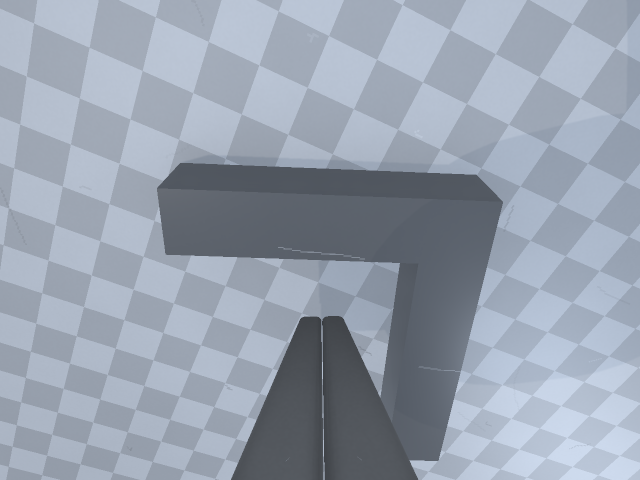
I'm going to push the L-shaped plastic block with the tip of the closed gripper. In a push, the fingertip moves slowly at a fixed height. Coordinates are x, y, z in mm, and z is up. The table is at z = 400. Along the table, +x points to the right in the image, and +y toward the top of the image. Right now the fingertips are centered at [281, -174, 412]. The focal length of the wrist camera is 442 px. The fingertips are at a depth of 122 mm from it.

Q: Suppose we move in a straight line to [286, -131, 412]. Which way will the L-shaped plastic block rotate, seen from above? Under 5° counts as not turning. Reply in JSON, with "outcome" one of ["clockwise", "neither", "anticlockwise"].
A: {"outcome": "clockwise"}

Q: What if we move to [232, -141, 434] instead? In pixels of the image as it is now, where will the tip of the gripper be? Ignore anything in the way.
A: [74, 278]

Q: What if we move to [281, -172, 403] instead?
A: [321, 310]
